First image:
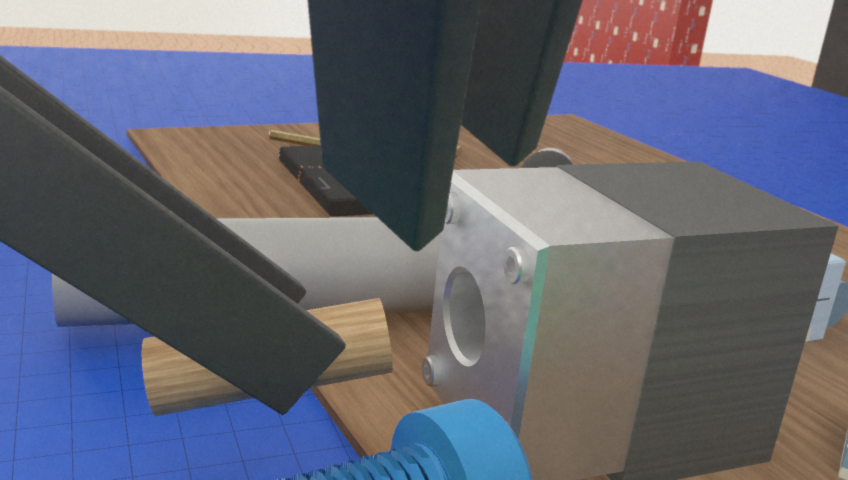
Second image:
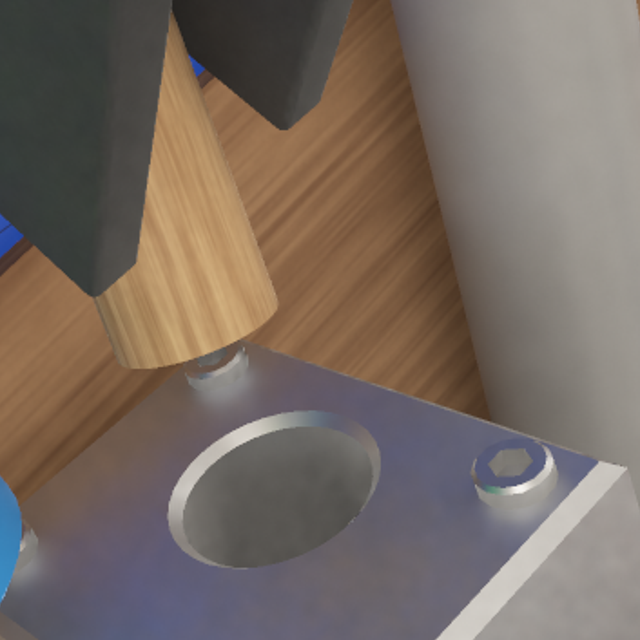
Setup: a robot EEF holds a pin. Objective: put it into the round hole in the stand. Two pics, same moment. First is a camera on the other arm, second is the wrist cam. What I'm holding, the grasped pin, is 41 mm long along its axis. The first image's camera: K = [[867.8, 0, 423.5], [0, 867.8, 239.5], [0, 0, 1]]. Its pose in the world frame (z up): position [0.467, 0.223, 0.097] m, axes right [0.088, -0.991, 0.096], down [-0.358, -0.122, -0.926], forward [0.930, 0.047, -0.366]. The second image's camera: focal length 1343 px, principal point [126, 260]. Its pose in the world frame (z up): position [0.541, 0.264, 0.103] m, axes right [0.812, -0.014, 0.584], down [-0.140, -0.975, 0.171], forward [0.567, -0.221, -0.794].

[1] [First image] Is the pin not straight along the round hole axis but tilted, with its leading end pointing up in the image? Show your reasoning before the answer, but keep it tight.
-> Leading end at [385, 335]
30 mm back along its center line: [215, 365]
If it were straight, that would be at [215, 352]
The difference has a component of 13.6 px down in the image
At about 5.92 px/mm, that's 13.6 / 5.92 = 2.3 mm
Its back end leans asin(2.3 / 30) = 4° that way, so its leading end points up in the image
Answer: yes
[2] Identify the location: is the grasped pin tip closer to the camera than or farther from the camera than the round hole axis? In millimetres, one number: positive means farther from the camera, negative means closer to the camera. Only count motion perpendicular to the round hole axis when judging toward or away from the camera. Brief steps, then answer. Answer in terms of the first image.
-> The first image: leading end at [385, 335], round hole at [463, 316]
The second image: leading end at [196, 329], round hole at [271, 484]
Let g be the gap along the axis, d the offset away from the first image's camera, and s the offset downward in the first image
s ≈ 2.0 mm
In the first image it looks 14.2 mm out along the axis: 0.91 g + 0.41 d = 14.2
In the second image it looks -0.3 mm across the axis (right is positive): 0.53 d - 0.85 s = -0.3
Solving: g = 14.4 mm, d = 2.6 mm
Answer: 2.6
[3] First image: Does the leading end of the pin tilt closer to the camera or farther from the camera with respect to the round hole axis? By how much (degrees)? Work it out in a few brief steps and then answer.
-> If it were straight, the pin would be seen about 71° from end-on
It's seen about 85° from end-on
Its back end leans 85 - 71 = 14° farther from the camera, so its leading end points closer to the camera
Answer: closer, 14°
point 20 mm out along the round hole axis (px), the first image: [359, 326]
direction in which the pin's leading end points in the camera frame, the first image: [0.98, -0.16, 0.15]
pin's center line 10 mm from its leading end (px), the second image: [152, 213]
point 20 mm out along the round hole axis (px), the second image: [183, 290]
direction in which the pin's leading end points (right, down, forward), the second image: [0.35, 0.91, 0.22]
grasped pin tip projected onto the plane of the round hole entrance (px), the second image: [258, 463]
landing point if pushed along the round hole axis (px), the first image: [458, 327]
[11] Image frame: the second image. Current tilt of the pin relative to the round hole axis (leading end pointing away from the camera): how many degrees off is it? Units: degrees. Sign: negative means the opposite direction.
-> -14
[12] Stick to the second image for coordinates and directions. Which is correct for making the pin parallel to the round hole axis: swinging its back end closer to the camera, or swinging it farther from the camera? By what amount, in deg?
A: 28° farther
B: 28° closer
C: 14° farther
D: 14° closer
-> D
